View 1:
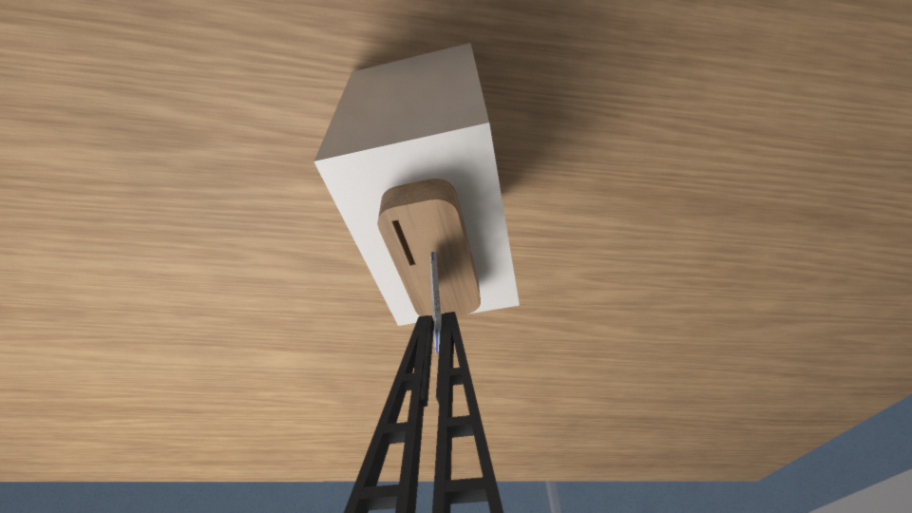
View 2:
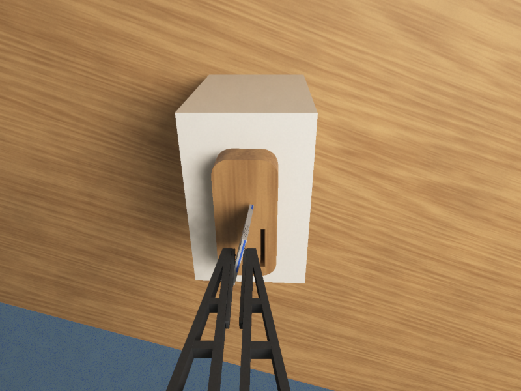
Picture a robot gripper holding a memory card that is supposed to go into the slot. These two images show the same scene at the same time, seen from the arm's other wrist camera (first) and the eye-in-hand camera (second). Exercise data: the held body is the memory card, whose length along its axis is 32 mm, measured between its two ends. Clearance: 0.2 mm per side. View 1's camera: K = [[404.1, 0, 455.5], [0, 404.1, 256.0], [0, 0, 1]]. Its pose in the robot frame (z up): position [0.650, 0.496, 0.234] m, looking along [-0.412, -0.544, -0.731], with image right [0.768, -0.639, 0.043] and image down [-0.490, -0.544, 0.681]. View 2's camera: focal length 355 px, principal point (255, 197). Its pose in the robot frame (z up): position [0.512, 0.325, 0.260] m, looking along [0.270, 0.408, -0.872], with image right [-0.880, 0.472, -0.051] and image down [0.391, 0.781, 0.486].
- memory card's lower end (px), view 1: (433, 271)
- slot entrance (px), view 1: (404, 244)
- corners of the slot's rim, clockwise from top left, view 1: (392, 221), (398, 220), (415, 264), (410, 265)
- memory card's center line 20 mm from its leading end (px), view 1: (436, 309)
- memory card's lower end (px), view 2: (246, 225)
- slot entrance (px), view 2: (262, 249)
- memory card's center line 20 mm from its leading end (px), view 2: (241, 247)
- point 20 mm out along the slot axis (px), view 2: (261, 274)
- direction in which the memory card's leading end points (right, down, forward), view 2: [0.09, -0.42, 0.90]
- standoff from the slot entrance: 2.1 mm
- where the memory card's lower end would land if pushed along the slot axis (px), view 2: (246, 223)
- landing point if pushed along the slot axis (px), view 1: (433, 268)
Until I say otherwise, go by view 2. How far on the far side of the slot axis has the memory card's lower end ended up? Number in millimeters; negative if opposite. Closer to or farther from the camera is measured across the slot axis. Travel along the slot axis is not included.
-15.2
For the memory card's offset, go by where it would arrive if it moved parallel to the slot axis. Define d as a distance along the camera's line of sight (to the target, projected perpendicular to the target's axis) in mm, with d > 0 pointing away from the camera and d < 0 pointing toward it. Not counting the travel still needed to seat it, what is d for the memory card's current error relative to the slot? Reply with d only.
-15.2
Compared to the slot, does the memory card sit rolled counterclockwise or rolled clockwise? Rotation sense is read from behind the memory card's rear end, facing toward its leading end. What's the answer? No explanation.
clockwise
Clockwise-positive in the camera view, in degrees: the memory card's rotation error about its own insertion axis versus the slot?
14°
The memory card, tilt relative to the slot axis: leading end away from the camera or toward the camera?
away
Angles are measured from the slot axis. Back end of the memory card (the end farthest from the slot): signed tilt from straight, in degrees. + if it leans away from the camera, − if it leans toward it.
-4°
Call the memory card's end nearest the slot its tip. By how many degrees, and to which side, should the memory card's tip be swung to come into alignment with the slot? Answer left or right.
2 degrees, left
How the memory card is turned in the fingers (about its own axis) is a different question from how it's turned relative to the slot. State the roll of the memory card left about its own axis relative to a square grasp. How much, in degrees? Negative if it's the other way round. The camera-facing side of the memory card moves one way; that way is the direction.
-14
